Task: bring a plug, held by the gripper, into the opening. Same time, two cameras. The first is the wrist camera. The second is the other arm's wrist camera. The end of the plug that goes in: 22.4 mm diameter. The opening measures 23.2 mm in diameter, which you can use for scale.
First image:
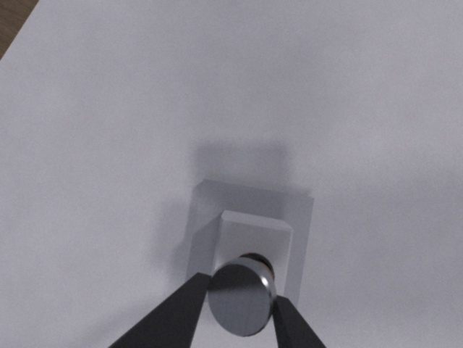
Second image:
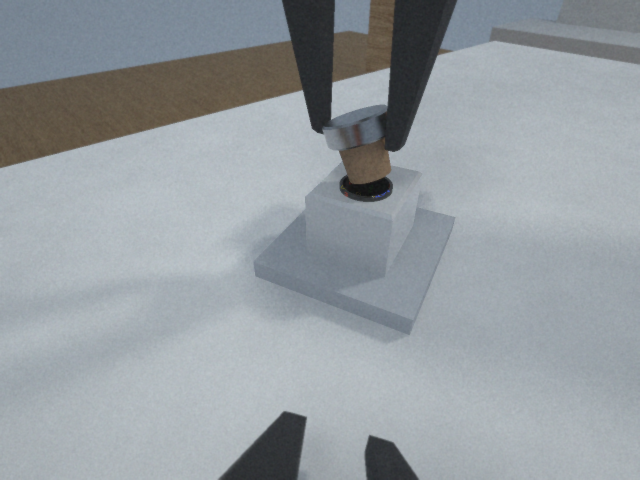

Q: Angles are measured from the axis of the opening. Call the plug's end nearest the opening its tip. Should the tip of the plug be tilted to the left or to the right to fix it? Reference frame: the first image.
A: The tip should be tilted to the left.
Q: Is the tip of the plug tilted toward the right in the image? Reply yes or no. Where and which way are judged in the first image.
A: yes
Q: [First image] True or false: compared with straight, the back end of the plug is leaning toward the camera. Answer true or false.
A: true
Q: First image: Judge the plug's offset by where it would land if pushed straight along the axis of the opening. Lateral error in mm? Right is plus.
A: 1.6 mm
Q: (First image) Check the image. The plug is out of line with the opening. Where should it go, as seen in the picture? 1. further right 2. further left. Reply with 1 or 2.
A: 2
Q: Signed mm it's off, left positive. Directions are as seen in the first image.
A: -1.6 mm
